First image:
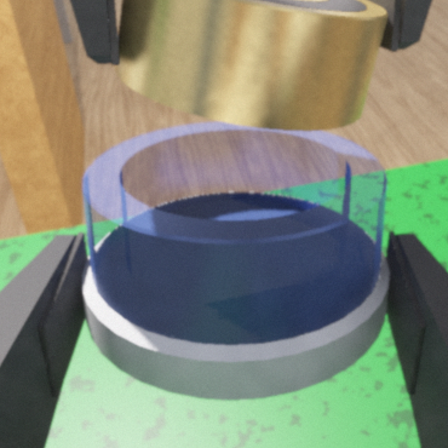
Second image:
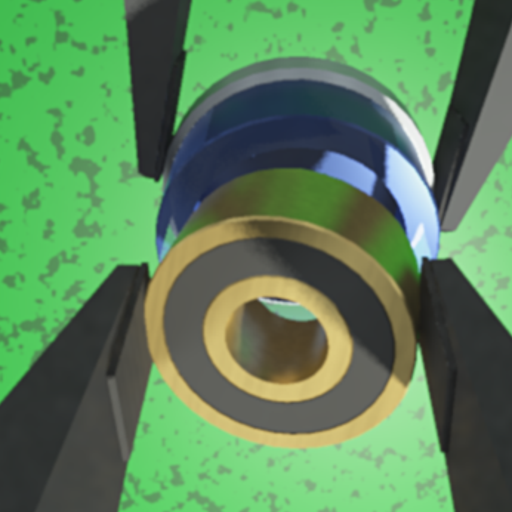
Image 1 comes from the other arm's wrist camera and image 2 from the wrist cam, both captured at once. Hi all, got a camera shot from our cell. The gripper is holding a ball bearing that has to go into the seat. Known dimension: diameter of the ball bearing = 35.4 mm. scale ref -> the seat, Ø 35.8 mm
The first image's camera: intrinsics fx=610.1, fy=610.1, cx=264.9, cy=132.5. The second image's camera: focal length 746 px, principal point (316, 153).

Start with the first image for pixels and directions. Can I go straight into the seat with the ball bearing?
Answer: No. Swing the ball bearing's rear end 11° left, pivoting on its leading end. Move the ball bearing 0.8 mm left and 3.5 mm away from the camera. Then push it straight in.
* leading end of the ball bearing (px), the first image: (241, 83)
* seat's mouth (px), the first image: (236, 166)
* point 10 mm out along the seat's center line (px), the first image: (235, 105)
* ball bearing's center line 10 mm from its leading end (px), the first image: (254, 14)
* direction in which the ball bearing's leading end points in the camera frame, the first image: [-0.19, 0.92, 0.34]
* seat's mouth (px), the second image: (298, 246)
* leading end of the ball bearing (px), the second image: (296, 281)
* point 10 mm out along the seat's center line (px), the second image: (298, 283)
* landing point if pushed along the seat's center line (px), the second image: (297, 227)
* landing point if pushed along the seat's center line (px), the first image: (241, 175)
